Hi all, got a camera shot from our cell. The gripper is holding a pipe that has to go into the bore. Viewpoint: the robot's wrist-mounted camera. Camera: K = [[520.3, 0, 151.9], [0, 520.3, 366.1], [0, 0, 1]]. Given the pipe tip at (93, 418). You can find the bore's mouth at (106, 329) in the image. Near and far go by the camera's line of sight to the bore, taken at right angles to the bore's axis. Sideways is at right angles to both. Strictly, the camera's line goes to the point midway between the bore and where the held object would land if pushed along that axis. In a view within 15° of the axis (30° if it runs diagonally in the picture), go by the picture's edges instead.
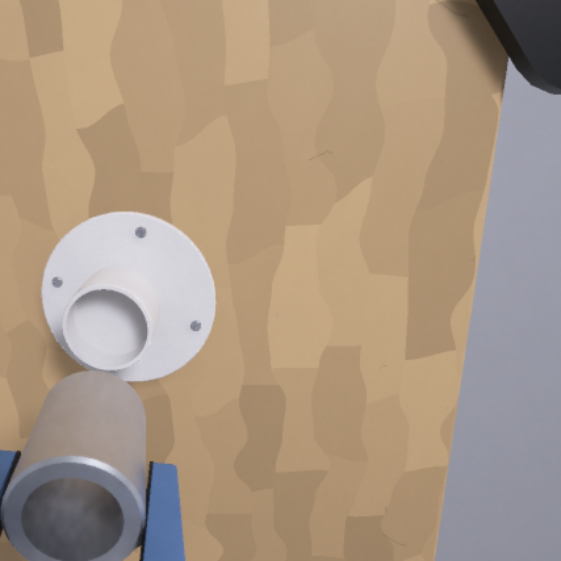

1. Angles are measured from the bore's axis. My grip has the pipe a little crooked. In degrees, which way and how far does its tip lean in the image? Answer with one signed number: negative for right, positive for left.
5°
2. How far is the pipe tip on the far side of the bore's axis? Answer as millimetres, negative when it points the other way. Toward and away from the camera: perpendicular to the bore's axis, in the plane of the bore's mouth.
7
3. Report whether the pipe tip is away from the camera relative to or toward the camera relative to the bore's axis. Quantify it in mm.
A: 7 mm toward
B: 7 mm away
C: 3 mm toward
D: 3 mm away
B
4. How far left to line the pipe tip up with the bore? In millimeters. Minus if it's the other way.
11
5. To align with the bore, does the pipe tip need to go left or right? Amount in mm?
11 mm left
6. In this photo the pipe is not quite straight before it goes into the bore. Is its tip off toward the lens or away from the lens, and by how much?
Away from the lens, 7°
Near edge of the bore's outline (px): (123, 294)
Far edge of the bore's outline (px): (90, 362)
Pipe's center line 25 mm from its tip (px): (86, 456)
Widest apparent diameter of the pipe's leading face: 104 px
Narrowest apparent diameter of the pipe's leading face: 92 px
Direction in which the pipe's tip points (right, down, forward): [-0.01, -0.36, 0.93]
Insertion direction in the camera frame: [0.12, -0.42, 0.90]
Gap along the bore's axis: 58 mm
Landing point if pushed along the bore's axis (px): (122, 352)
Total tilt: 9 deg
